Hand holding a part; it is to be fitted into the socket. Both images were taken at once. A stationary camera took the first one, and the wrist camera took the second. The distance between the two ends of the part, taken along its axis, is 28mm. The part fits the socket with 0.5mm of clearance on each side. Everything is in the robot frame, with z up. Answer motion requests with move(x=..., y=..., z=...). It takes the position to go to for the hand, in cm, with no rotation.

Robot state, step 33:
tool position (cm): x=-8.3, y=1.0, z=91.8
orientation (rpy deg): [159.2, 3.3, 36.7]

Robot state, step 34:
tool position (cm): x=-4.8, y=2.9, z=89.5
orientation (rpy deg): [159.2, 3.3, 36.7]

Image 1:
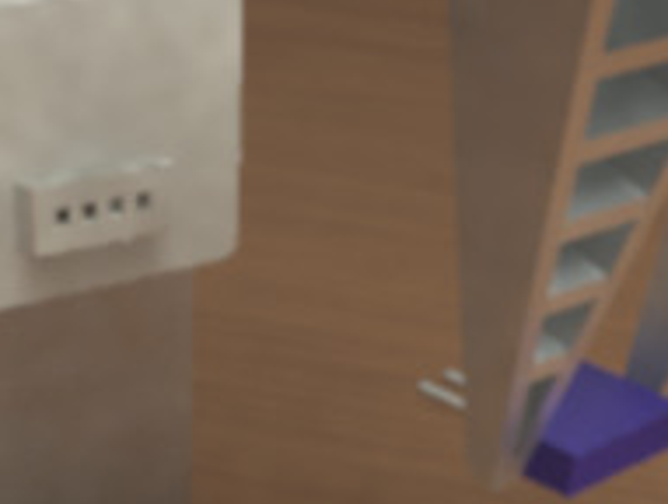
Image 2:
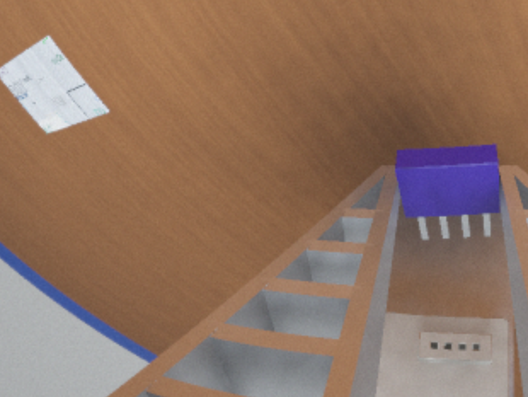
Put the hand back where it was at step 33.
move(x=-8.3, y=1.0, z=91.8)
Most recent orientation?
[159.2, 3.3, 36.7]
